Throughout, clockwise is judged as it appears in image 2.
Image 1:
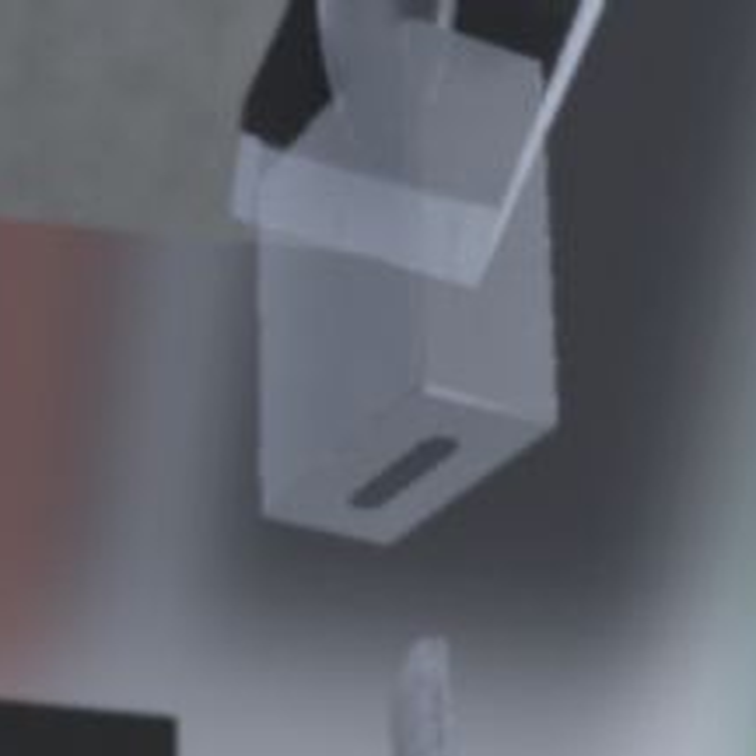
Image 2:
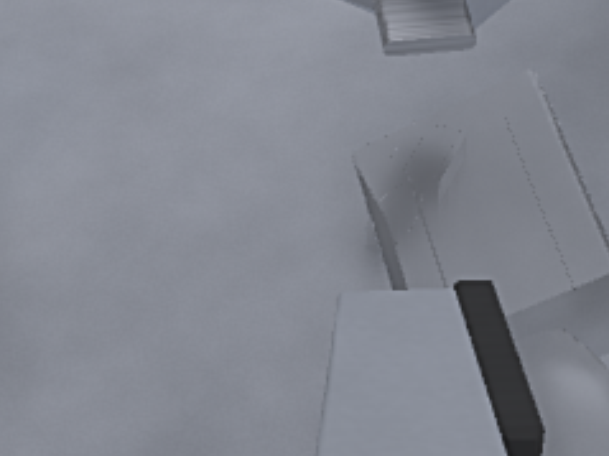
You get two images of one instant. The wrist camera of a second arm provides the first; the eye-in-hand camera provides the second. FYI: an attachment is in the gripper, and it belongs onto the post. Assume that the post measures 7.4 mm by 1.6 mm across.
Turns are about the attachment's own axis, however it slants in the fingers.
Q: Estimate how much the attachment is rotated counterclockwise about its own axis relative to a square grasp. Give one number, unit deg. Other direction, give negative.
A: 23.9
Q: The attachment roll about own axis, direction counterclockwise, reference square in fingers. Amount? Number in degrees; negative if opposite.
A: 23.9
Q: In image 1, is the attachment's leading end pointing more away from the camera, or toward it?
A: Toward
